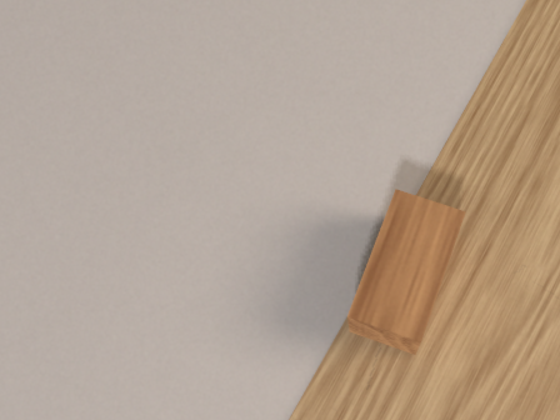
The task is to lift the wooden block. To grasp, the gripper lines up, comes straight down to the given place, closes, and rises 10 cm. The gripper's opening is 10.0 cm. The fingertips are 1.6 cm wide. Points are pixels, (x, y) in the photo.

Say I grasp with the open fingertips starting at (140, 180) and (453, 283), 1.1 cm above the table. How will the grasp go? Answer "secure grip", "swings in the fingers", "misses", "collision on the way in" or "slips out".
secure grip
